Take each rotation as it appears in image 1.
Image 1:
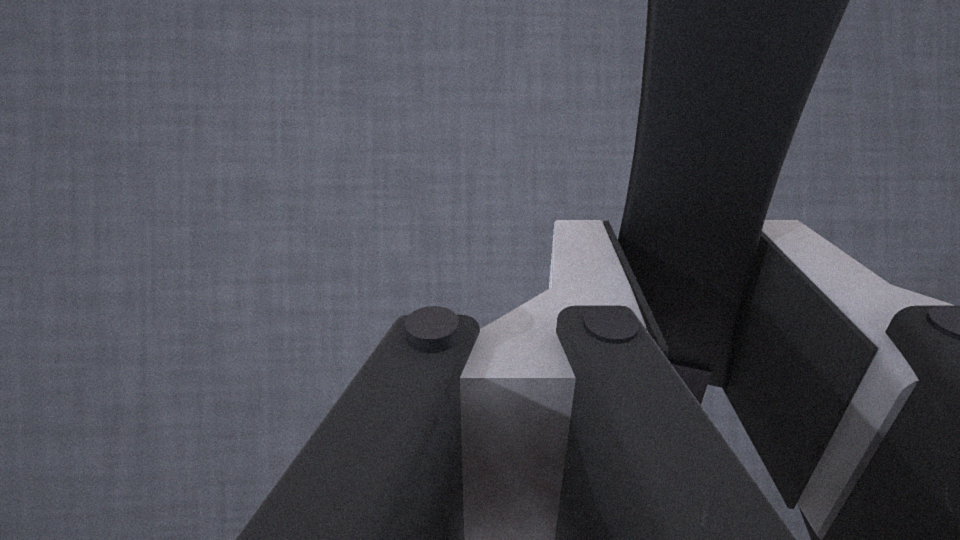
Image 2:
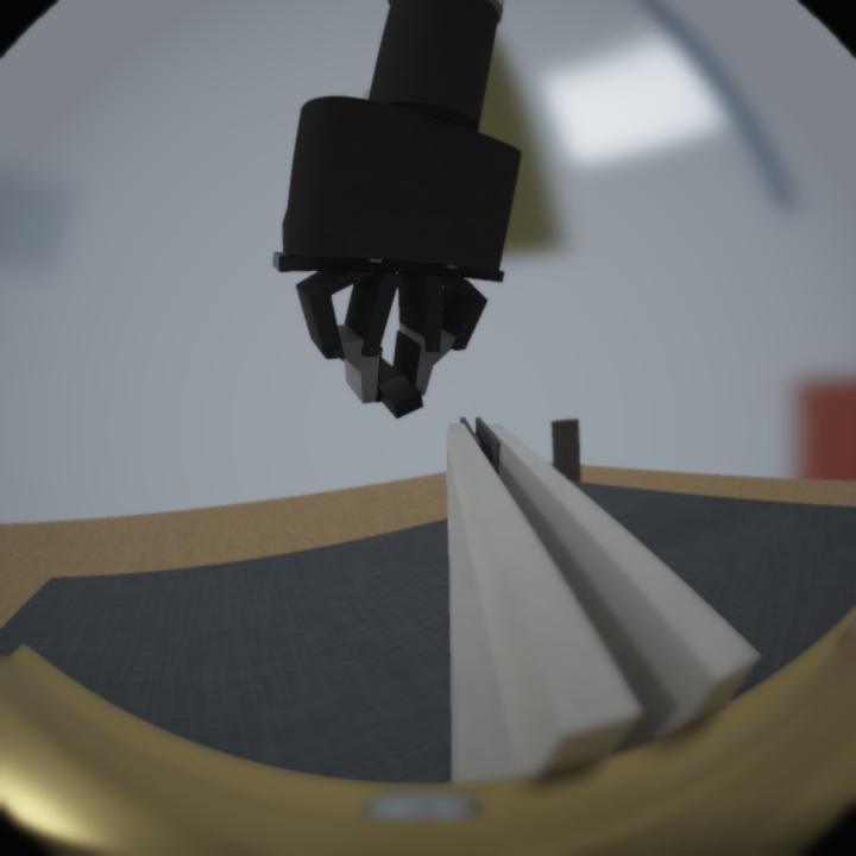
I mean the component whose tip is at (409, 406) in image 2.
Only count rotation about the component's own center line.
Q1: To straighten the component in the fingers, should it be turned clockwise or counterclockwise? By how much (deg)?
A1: counterclockwise, 18 deg
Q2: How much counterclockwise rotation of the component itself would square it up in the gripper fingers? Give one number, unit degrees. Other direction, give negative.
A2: 18
